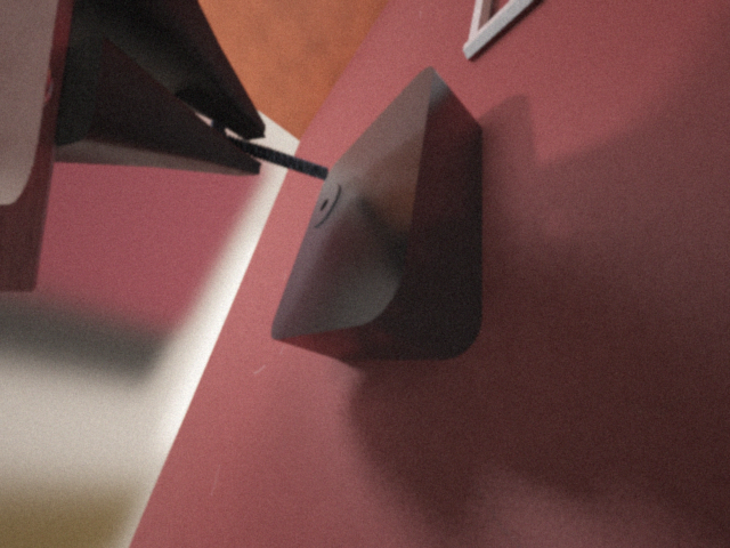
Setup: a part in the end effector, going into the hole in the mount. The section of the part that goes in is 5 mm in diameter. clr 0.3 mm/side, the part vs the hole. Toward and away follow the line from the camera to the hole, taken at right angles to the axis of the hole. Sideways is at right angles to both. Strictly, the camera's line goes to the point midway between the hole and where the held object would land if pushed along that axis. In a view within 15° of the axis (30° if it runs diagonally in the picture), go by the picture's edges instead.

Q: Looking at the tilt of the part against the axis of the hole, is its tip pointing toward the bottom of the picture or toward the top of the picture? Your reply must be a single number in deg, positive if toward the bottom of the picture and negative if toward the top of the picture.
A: -17
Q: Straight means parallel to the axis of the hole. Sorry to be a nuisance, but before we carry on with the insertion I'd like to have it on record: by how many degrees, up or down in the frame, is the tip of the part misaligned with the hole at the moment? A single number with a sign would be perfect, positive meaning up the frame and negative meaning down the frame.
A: +17°
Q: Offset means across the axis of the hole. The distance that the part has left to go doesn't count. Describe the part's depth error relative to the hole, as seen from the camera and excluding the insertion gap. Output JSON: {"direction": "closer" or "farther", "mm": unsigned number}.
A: {"direction": "closer", "mm": 6}
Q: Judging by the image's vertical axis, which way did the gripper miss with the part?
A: Up
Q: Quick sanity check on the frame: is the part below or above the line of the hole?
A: Above
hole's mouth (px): x=324, y=204
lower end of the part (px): x=325, y=174
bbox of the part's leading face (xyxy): [323, 167, 328, 181]
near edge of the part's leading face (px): x=328, y=175
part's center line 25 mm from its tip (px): x=250, y=149
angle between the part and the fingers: 33°
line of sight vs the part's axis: 71°
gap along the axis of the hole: 7 mm
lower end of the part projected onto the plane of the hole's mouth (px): x=341, y=185
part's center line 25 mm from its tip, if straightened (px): x=257, y=125
